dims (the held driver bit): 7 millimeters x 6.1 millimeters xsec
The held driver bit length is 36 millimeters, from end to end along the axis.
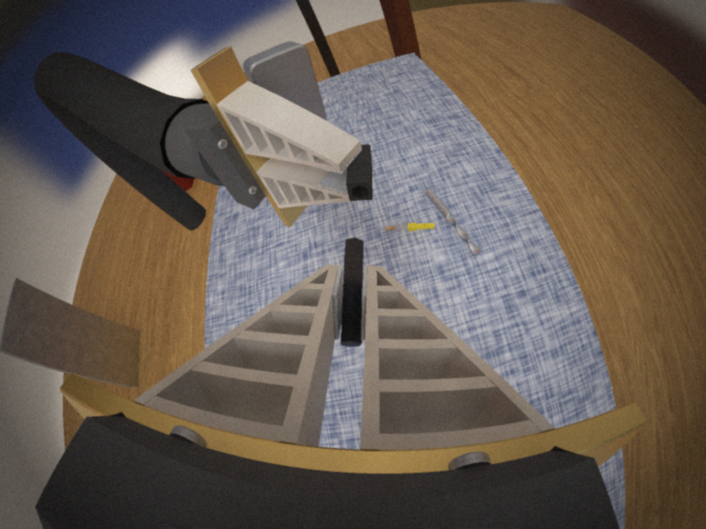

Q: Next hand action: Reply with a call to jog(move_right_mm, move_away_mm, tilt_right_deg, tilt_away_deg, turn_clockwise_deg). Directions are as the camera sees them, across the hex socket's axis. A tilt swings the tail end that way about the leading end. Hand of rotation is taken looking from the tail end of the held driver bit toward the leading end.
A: jog(1.6, -1.8, 0, 2, -13)

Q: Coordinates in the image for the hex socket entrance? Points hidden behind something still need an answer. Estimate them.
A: (359, 192)

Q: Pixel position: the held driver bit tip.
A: (354, 242)

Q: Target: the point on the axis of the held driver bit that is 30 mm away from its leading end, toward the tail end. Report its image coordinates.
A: (351, 327)

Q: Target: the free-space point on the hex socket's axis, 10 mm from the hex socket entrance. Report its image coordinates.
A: (359, 212)

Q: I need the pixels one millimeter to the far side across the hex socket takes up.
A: 1.7

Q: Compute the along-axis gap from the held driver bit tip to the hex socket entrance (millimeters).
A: 21 mm

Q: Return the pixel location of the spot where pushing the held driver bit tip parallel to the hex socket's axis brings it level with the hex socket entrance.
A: (355, 194)

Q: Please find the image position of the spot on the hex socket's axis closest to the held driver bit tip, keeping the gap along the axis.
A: (358, 239)

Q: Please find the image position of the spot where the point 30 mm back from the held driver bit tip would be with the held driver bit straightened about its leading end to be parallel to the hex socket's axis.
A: (351, 327)
